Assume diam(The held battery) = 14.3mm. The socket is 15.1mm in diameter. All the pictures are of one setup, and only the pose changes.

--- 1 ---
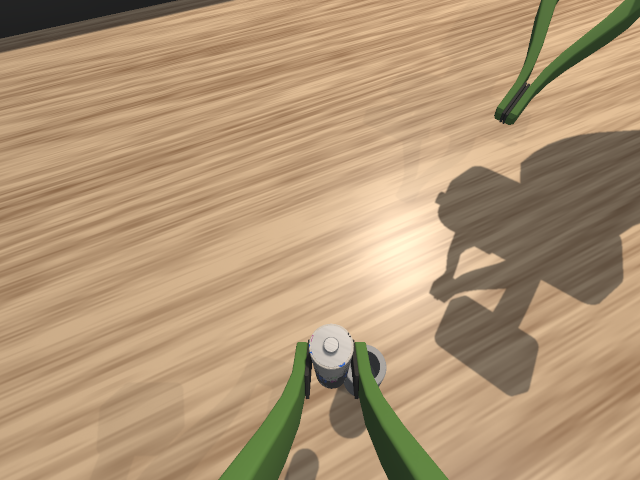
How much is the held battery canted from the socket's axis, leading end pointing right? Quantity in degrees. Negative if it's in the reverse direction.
0
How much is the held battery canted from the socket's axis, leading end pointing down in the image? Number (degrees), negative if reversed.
-4
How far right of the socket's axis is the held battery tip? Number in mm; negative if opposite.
-17.2
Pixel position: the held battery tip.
(331, 371)

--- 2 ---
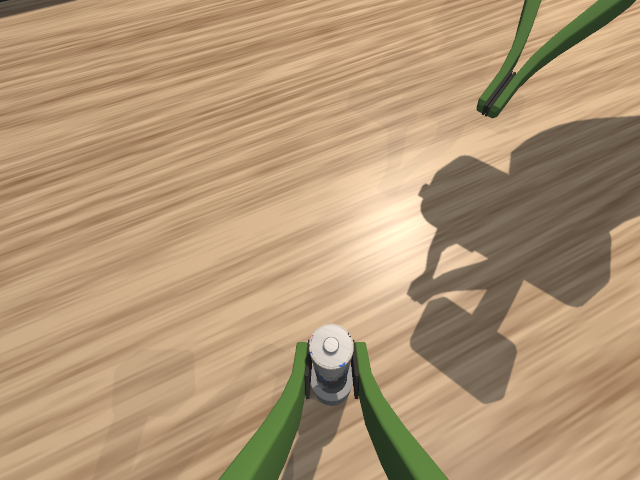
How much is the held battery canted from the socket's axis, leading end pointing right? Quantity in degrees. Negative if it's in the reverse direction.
0
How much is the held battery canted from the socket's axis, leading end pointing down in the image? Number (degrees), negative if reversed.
0
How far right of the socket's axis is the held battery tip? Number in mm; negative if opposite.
0.0
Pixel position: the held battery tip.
(331, 371)

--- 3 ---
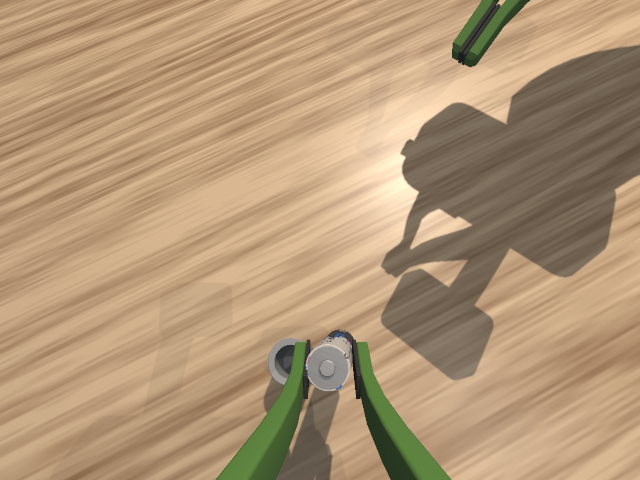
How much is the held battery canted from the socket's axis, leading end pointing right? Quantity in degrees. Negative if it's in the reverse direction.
3
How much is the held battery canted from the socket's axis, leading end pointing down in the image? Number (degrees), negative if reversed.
-11
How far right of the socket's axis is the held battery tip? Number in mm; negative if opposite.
24.0
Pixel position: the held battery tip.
(340, 345)

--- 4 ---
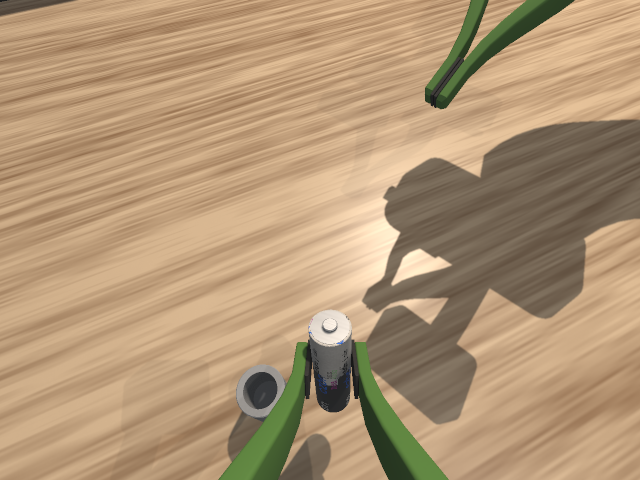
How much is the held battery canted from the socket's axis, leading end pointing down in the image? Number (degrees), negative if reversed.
17
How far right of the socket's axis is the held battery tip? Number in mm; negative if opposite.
31.9
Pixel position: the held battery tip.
(333, 395)

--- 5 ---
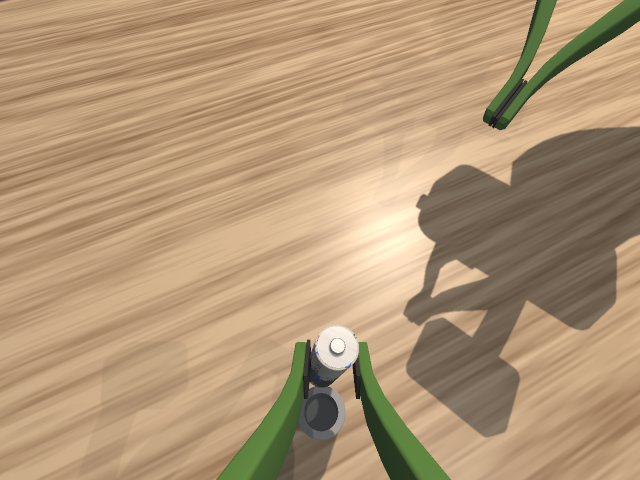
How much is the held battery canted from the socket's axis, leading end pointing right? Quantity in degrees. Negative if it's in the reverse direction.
-6
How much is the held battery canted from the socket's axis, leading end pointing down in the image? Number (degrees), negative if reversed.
-1
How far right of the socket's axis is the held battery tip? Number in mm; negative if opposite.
0.1
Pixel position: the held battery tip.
(321, 370)

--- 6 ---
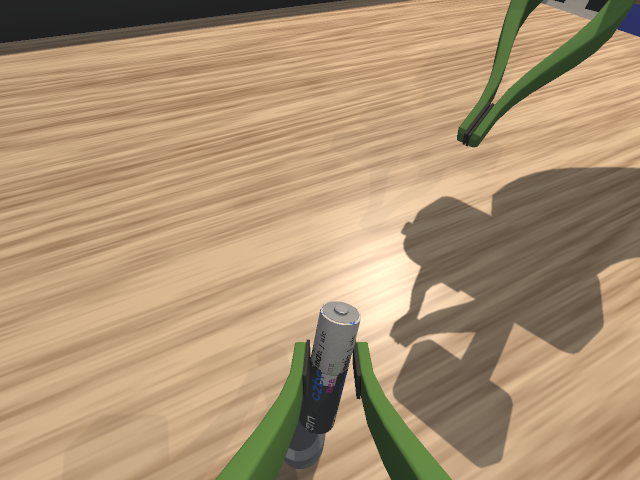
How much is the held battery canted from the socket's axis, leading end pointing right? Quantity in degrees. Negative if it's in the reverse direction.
-9
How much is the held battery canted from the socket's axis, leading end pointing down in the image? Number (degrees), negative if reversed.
29
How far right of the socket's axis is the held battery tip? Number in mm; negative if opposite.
6.9
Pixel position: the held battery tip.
(316, 418)
